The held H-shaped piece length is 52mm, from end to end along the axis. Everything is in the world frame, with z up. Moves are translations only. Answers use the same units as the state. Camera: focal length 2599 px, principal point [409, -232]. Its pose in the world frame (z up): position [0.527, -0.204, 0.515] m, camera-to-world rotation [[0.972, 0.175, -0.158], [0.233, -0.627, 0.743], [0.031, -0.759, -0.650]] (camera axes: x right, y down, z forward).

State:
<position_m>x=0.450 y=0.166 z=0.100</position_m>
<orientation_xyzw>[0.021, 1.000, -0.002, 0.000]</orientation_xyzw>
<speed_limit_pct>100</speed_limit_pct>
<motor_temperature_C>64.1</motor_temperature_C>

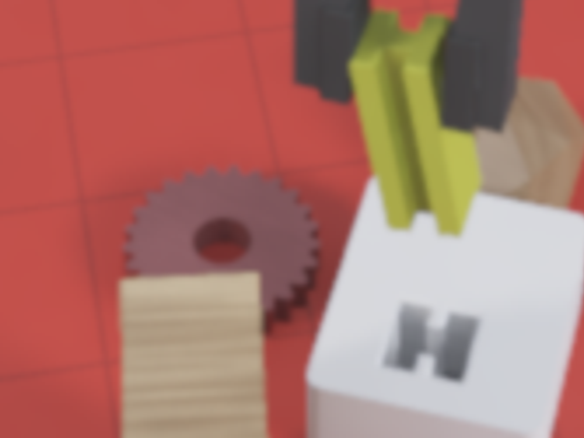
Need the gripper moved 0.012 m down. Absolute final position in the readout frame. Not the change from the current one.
x=0.450 y=0.166 z=0.088
